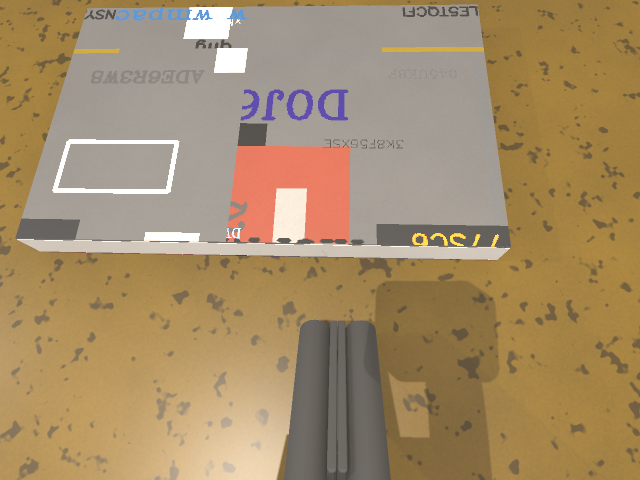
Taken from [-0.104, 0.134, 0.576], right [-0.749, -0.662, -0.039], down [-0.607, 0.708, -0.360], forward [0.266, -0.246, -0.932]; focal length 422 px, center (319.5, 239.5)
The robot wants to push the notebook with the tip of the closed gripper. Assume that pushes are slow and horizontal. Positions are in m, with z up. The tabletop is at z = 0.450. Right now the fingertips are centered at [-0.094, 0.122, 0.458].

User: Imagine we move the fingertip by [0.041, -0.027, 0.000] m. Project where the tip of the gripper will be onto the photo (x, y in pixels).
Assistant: [294, 187]

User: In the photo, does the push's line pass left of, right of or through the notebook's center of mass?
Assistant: Through it

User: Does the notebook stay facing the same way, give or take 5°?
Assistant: Yes
